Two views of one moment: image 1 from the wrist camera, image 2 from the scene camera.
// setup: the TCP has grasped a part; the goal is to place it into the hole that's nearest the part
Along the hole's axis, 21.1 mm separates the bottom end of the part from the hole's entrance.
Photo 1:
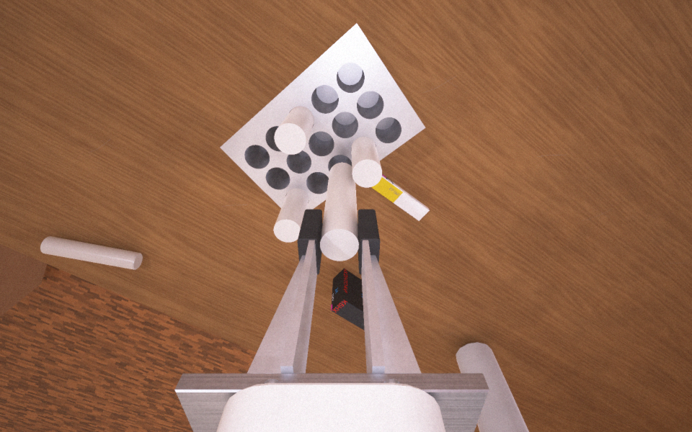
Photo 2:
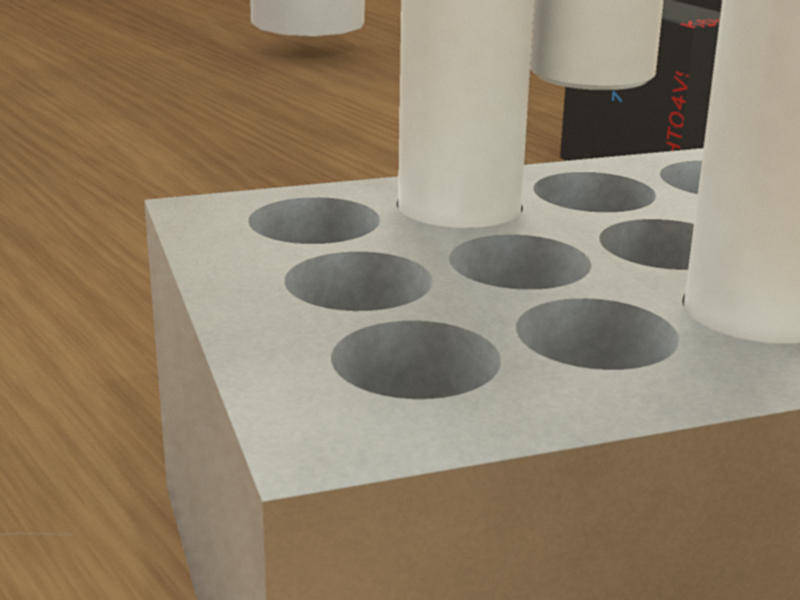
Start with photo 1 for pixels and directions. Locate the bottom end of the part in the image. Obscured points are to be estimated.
(342, 174)

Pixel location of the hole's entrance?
(340, 166)

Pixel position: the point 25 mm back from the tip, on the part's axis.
(341, 186)

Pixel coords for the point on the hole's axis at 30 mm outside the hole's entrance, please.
(339, 179)

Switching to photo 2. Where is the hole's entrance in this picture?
(594, 191)

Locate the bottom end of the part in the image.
(591, 75)

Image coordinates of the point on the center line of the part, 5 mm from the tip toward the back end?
(594, 46)

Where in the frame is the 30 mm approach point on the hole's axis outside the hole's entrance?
(609, 22)

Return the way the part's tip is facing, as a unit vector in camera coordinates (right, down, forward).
[-0.02, 0.91, 0.42]

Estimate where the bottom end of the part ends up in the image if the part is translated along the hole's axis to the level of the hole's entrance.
(581, 192)

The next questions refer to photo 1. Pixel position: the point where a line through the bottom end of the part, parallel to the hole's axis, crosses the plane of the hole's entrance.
(342, 165)

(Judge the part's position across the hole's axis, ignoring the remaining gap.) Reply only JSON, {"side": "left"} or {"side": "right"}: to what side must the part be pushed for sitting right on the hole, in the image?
{"side": "left"}

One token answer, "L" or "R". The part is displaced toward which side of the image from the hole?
R

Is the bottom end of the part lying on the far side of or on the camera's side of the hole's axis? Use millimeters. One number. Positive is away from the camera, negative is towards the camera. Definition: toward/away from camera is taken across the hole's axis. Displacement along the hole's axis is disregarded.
-1.4

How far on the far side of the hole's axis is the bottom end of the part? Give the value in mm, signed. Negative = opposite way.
-1.4

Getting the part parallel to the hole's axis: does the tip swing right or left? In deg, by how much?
0°
